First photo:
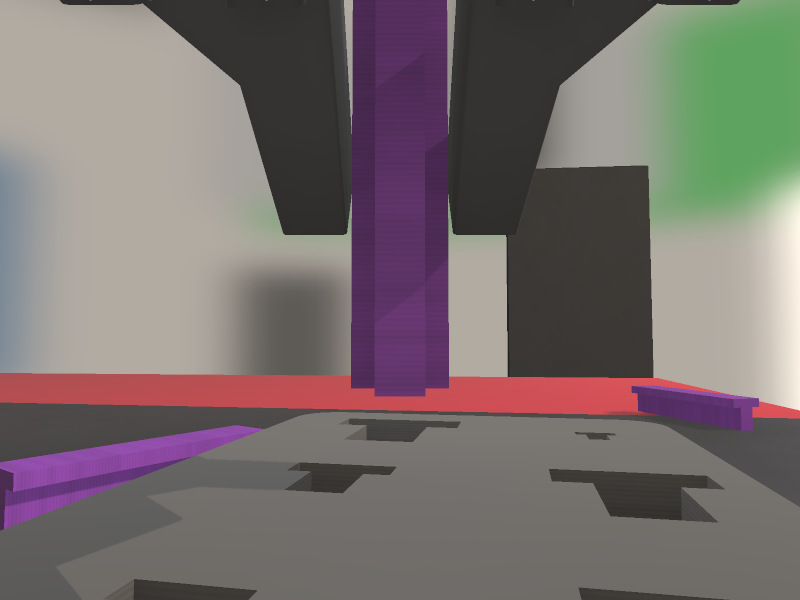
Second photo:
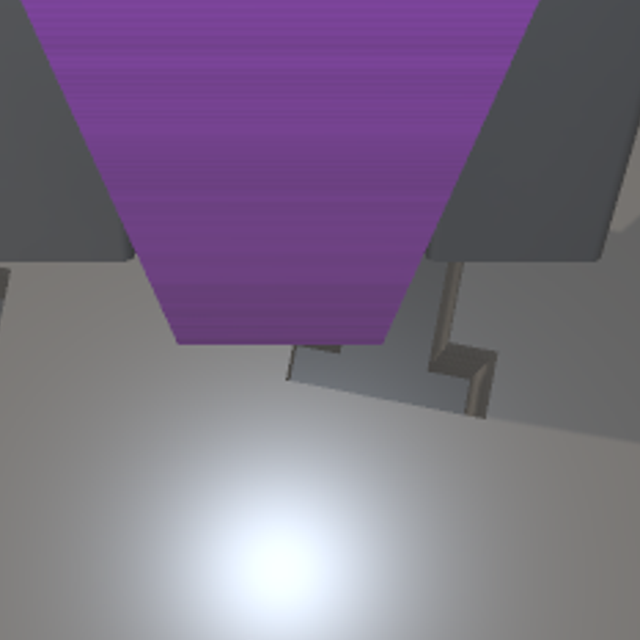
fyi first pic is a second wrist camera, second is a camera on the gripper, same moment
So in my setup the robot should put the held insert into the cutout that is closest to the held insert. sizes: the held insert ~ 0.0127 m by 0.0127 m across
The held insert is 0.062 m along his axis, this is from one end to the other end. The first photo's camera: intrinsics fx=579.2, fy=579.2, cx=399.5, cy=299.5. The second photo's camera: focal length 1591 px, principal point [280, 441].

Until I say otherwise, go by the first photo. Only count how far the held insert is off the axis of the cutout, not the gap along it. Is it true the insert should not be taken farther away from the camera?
No

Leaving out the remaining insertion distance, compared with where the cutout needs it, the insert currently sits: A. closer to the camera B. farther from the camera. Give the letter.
A

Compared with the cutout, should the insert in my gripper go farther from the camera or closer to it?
It should go farther from the camera.

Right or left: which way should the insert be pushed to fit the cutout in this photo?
It should be pushed to the left.
